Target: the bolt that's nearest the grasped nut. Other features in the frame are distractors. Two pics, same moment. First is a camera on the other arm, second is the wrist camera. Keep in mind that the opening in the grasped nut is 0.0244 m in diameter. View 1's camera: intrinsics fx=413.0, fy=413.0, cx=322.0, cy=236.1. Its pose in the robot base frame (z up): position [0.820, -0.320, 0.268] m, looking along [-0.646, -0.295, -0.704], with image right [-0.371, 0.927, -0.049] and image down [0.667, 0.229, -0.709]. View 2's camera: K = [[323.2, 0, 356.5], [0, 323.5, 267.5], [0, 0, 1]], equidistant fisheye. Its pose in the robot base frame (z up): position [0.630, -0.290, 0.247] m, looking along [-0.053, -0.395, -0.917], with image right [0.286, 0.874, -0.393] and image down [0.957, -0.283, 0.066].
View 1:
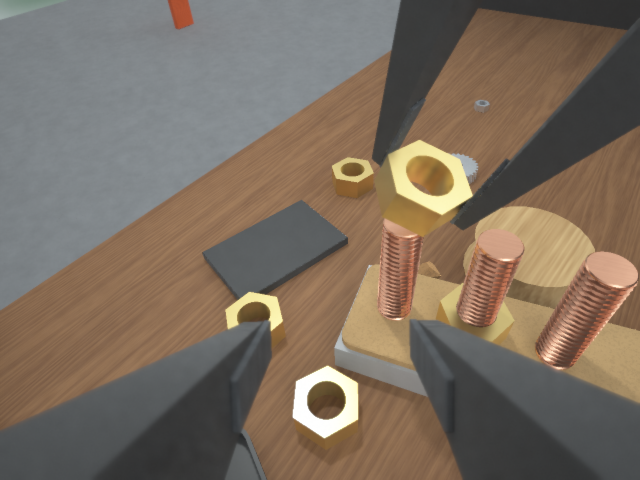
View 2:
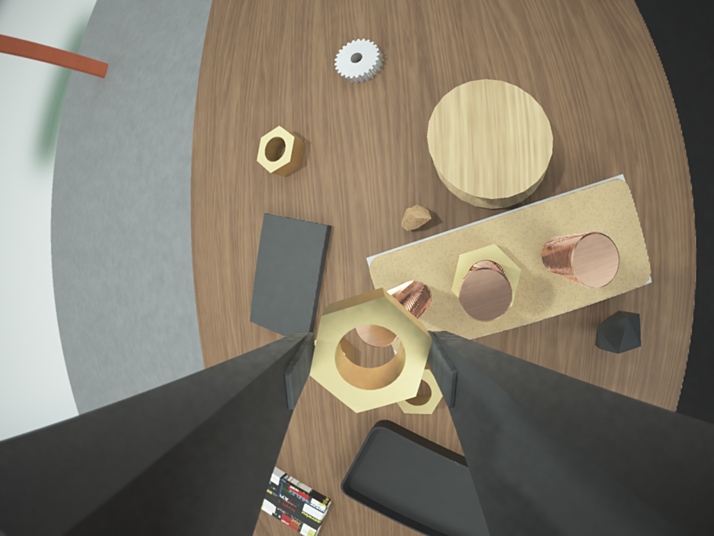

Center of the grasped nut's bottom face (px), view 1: (412, 199)
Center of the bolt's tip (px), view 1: (404, 222)
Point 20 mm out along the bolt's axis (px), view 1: (408, 193)
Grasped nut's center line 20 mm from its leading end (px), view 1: (429, 175)
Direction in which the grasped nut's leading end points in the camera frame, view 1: [-0.22, 0.50, 0.84]
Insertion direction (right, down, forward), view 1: [0.05, 0.71, 0.70]
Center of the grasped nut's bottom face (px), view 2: (370, 340)
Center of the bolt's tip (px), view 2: (376, 324)
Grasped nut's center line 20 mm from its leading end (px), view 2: (370, 358)
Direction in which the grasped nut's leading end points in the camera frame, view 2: [0.04, -0.09, 1.00]
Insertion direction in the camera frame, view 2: [0.39, -0.07, 0.92]
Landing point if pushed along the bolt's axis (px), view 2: (385, 328)
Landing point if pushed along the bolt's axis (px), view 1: (409, 227)
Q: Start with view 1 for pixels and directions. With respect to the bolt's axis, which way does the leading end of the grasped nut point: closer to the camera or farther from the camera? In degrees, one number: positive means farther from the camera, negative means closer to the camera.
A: 11
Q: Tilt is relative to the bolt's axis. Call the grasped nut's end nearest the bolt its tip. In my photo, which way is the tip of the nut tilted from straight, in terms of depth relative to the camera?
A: Away from the camera
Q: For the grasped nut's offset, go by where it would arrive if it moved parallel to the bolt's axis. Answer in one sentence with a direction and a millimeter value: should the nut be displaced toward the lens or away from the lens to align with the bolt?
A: It should be displaced 3.6 mm away from the lens.
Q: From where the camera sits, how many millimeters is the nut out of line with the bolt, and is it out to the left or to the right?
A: 2.8 mm, to the right
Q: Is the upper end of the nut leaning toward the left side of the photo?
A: No
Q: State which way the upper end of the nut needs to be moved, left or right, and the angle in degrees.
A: Left, 18 degrees
